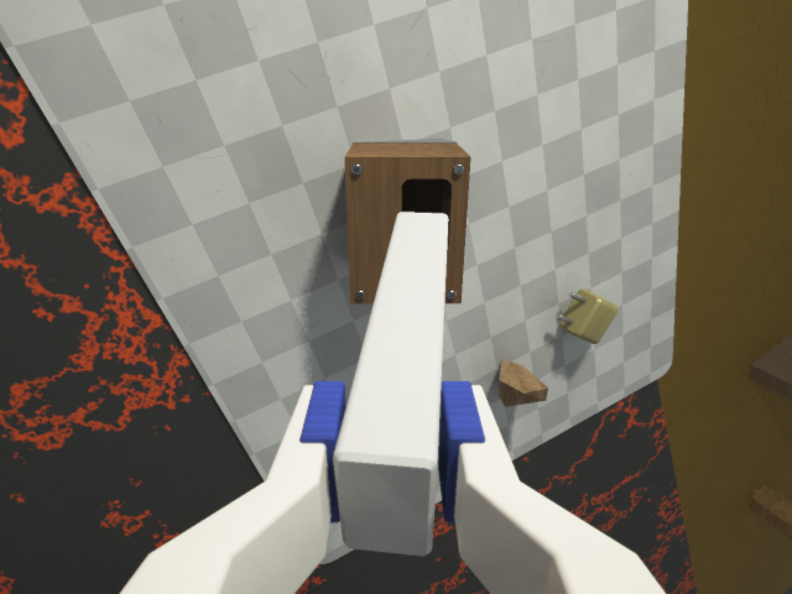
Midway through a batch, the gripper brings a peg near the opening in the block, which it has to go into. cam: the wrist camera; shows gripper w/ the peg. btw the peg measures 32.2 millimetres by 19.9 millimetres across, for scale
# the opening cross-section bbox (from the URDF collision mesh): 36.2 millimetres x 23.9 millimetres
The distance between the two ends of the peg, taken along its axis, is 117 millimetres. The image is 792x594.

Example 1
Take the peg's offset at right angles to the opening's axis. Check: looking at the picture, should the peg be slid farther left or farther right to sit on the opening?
Farther right
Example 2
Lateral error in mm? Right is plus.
-4.7 mm
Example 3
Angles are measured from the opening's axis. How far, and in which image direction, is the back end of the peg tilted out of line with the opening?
8° to the left
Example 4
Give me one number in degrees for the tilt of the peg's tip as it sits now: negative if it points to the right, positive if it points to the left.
-8°
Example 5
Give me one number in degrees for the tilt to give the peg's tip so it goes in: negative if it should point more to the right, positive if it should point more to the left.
+8°
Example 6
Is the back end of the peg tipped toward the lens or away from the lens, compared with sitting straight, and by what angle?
Away from the lens, 7°
